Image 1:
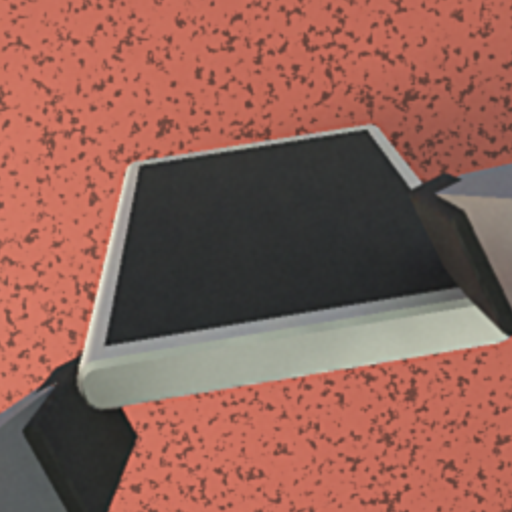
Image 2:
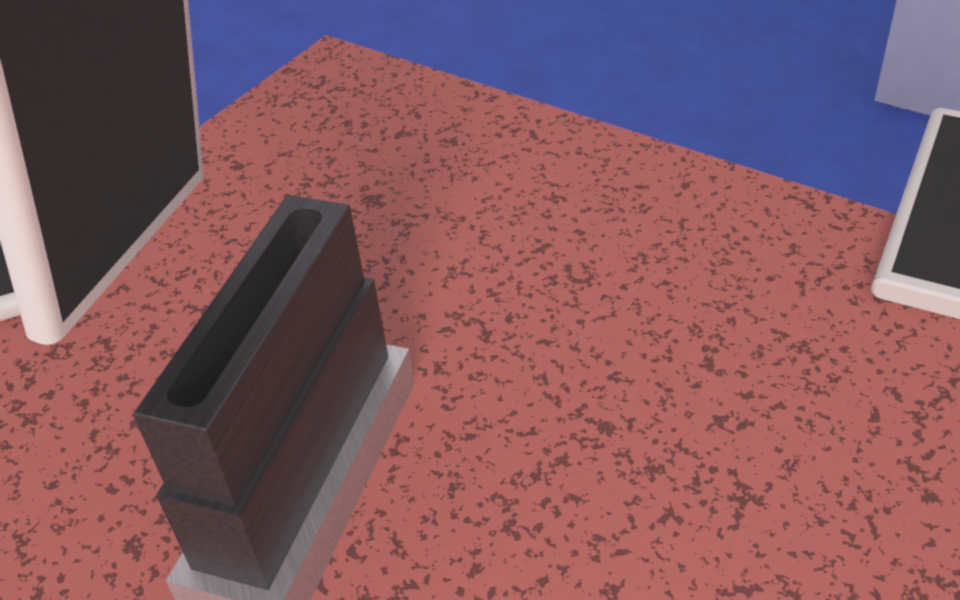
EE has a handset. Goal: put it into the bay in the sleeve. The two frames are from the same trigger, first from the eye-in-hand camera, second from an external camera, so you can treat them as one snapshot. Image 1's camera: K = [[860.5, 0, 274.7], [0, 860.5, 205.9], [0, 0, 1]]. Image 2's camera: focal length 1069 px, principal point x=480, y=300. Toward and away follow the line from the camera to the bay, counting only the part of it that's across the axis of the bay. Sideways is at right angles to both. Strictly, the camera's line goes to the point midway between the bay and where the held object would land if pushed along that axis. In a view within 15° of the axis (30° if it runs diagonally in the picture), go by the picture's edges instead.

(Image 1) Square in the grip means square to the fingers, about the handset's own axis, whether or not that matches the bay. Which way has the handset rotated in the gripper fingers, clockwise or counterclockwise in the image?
Clockwise
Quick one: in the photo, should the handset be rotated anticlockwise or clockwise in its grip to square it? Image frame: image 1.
It should be rotated anticlockwise in its grip.
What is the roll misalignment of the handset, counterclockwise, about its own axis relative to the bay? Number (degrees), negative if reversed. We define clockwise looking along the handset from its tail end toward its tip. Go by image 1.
-1
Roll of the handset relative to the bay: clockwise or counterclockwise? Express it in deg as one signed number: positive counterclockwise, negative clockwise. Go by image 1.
-1
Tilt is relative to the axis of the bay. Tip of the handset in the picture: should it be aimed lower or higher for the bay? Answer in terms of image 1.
lower
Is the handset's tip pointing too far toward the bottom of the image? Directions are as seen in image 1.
No
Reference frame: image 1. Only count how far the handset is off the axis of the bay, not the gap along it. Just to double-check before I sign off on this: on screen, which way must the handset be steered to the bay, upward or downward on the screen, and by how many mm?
Downward, 34.1 mm
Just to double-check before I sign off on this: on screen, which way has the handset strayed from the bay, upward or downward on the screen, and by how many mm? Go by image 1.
Upward, 34.1 mm
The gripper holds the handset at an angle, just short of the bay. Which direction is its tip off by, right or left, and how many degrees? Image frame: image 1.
Left, 4 degrees
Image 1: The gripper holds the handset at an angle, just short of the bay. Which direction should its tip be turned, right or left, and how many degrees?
Right, 4 degrees
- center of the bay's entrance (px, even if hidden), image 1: x=271, y=269
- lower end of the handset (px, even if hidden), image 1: x=254, y=157
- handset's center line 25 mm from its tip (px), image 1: x=261, y=186
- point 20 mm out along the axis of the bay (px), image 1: x=273, y=288
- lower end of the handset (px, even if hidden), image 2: x=122, y=249
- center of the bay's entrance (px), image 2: x=250, y=298
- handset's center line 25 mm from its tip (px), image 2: x=109, y=171
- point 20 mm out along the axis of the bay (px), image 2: x=232, y=237
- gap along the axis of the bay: 0.0084 m
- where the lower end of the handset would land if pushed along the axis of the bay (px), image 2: x=132, y=274
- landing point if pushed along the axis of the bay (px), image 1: x=254, y=154
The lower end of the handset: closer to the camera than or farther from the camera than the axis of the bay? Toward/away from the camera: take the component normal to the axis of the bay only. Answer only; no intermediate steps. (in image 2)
farther
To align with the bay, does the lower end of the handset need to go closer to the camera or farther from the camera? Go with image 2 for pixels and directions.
closer
